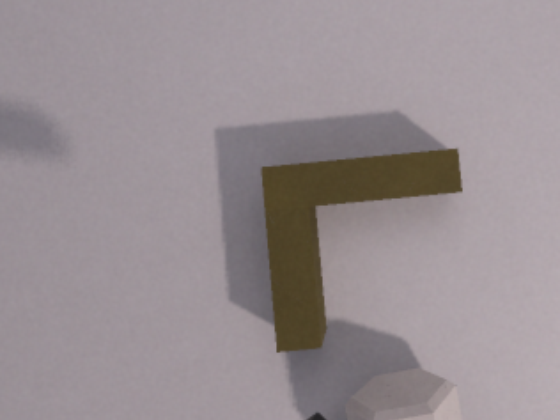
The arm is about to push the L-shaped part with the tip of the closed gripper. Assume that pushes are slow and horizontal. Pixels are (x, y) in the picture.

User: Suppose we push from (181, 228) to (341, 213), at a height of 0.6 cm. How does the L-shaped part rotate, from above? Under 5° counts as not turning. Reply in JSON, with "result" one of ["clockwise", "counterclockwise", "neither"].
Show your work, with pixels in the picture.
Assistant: In the picture, it goes mostly right.
The center of mass is at (335, 217).
The push's line passes through the center of mass.
Pushing right, through the center of mass, slides it with almost no turn.
Answer: {"result": "neither"}
